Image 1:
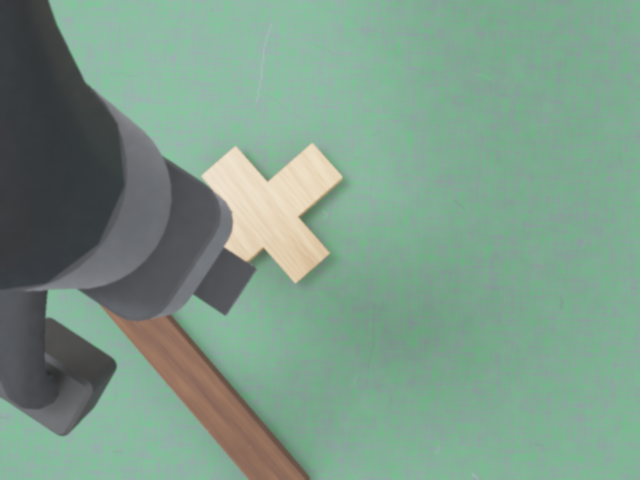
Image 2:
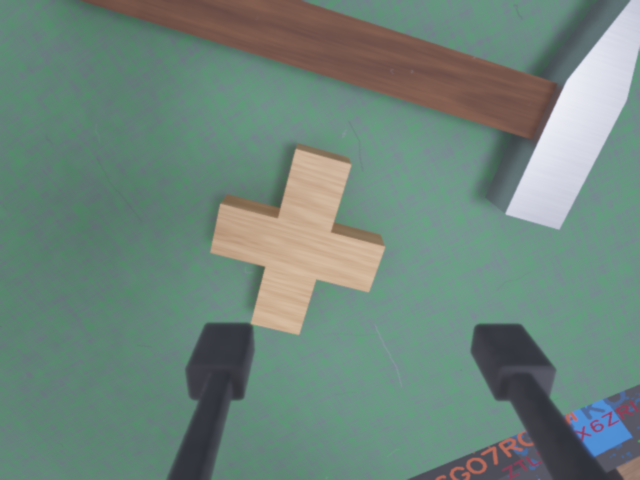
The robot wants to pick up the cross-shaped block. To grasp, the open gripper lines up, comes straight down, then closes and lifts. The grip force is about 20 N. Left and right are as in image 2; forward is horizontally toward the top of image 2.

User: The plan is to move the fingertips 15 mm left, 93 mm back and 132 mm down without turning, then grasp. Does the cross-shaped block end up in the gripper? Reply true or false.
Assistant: false
